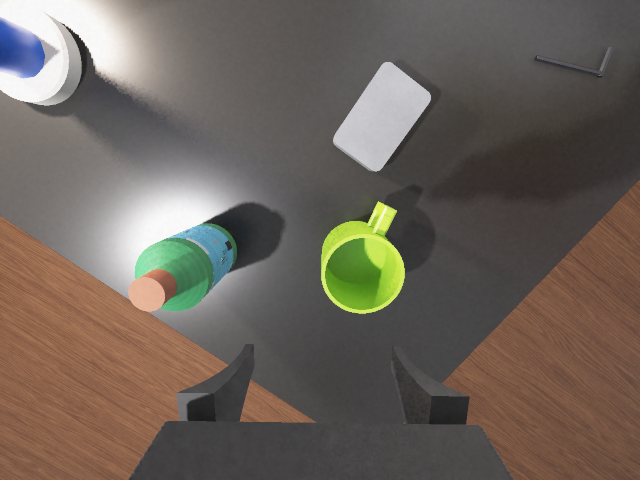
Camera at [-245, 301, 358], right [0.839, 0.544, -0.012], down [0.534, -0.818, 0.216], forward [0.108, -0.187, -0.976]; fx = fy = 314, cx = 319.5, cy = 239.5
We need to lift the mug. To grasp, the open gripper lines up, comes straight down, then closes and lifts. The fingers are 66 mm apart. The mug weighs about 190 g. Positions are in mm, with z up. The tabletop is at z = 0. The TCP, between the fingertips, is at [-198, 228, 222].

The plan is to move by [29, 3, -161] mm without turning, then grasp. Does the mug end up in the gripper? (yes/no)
yes

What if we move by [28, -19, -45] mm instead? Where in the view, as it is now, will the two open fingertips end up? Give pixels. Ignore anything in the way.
[291, 357] and [394, 358]

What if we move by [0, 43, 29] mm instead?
[295, 312] and [476, 314]

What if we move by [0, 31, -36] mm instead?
[294, 278] and [409, 279]

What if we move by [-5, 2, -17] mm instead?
[255, 328] and [380, 330]
